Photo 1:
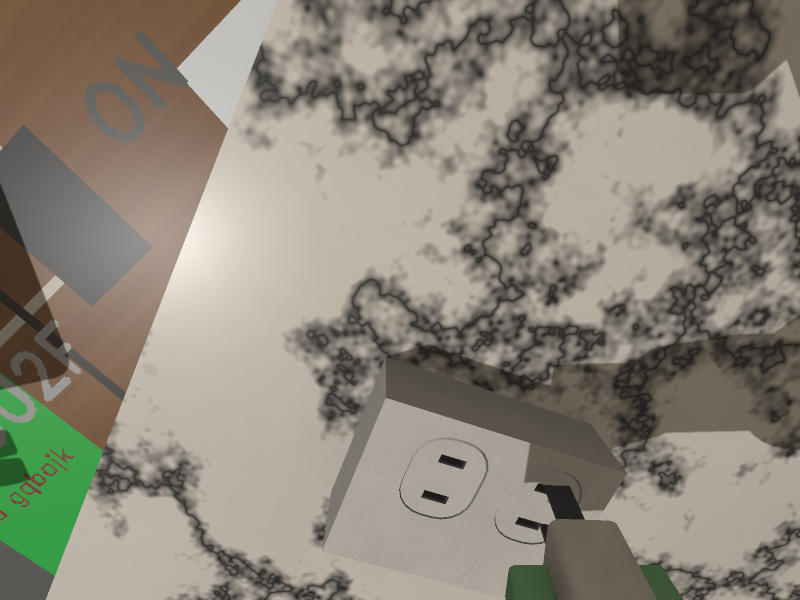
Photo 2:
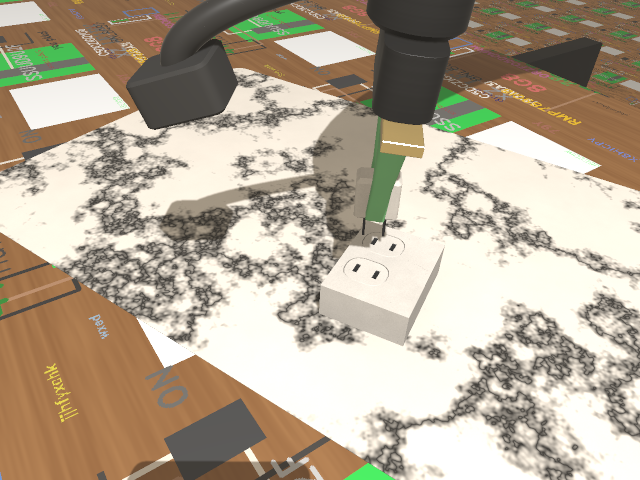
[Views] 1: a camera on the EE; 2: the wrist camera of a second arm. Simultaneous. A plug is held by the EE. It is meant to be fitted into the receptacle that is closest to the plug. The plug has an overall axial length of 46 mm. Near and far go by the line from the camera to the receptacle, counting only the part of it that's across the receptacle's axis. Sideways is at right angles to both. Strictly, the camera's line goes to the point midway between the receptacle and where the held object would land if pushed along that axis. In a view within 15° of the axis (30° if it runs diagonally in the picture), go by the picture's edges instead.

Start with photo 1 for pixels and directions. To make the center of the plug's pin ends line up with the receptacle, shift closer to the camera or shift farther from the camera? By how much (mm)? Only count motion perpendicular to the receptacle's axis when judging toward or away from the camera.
6.4 mm farther
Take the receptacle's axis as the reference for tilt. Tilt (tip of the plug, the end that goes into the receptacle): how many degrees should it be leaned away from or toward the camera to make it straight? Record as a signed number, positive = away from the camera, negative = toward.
-3°
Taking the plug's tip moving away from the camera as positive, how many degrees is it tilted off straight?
3°
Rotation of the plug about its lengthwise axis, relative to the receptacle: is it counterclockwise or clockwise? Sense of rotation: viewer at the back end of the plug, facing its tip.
counterclockwise
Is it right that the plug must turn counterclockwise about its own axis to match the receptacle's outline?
no
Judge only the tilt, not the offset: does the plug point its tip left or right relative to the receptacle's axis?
right
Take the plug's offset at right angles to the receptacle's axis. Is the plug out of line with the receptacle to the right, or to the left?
right
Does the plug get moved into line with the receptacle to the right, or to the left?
left
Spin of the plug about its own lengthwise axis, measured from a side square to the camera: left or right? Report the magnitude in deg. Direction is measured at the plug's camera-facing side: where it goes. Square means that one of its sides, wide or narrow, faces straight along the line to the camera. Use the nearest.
22 degrees right
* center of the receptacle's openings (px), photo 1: [537, 507]
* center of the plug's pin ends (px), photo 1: [554, 506]
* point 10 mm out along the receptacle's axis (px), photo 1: [549, 535]
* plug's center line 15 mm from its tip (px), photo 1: [572, 553]
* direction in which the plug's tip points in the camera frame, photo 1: [0.04, -0.30, 0.95]
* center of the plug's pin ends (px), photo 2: [373, 232]
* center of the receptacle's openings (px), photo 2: [383, 244]
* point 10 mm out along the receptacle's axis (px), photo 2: [385, 232]
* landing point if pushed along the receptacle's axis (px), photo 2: [371, 242]
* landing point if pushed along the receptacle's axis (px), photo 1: [544, 485]
